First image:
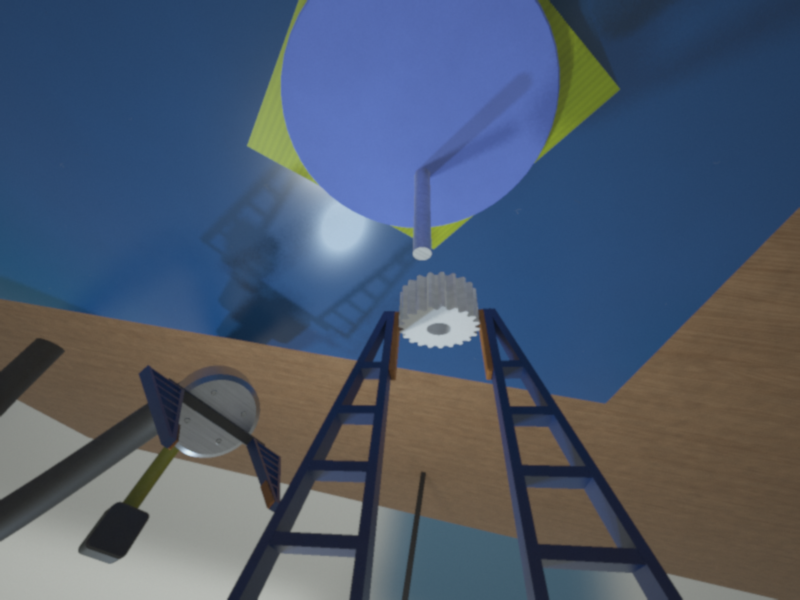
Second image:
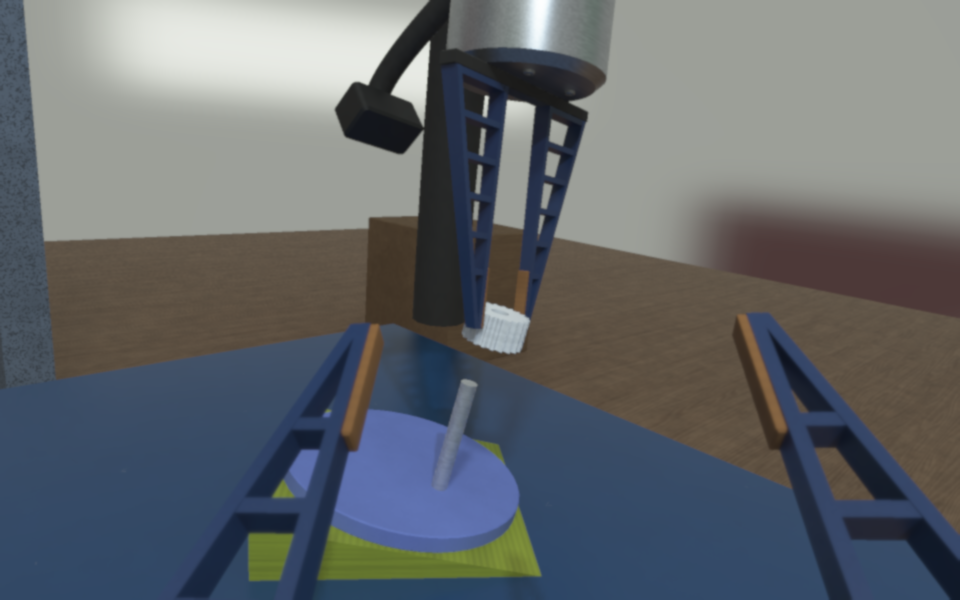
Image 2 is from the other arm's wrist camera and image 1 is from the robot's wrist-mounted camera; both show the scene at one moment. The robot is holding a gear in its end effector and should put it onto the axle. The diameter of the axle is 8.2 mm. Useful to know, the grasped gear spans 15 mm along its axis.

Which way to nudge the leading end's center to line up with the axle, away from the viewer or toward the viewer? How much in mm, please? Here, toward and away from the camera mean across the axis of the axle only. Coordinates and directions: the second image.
4.4 mm toward
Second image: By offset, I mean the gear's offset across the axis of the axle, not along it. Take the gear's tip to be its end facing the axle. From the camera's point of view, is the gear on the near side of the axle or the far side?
The far side.
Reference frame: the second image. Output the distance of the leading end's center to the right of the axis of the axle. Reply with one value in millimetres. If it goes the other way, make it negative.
4.6
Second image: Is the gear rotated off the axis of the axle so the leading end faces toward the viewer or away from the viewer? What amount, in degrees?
0.0 degrees
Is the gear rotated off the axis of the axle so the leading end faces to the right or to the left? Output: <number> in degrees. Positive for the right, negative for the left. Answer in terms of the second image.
0.0
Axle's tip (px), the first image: (422, 253)
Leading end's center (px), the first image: (437, 296)
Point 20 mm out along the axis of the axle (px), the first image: (422, 290)
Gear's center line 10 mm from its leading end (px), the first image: (438, 317)
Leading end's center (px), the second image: (491, 341)
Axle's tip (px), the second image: (469, 383)
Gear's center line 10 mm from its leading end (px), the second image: (497, 322)
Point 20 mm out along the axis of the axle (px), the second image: (480, 345)
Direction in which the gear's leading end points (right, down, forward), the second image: [-0.27, 0.94, 0.20]
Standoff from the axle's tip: 22.3 mm
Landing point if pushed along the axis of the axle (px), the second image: (479, 382)
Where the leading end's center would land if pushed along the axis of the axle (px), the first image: (436, 255)
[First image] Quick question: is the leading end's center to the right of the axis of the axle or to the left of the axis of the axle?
Right
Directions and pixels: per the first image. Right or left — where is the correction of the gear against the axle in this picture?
Left
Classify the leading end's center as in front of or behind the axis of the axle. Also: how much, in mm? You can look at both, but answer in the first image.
1.0 mm behind
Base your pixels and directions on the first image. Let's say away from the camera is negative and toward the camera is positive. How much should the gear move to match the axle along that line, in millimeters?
+1.0 mm
